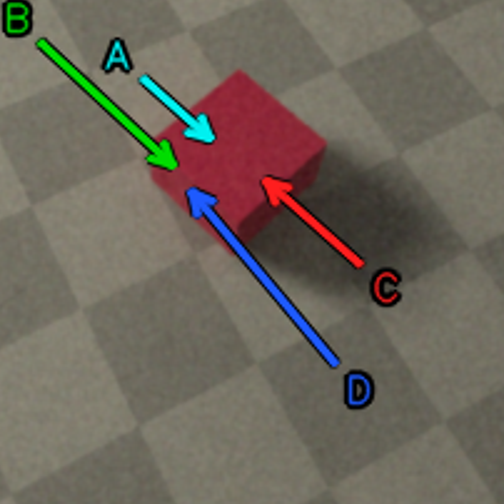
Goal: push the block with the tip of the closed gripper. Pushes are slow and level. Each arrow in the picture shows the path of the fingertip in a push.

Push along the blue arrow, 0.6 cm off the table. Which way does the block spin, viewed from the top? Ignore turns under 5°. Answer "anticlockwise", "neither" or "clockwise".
clockwise
